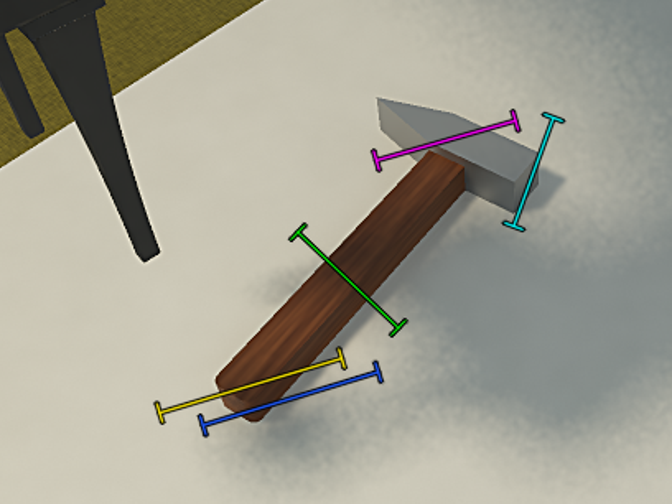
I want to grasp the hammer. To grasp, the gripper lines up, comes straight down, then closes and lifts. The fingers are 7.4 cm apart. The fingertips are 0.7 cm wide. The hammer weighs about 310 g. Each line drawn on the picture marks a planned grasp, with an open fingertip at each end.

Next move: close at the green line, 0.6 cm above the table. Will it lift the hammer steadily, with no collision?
No.
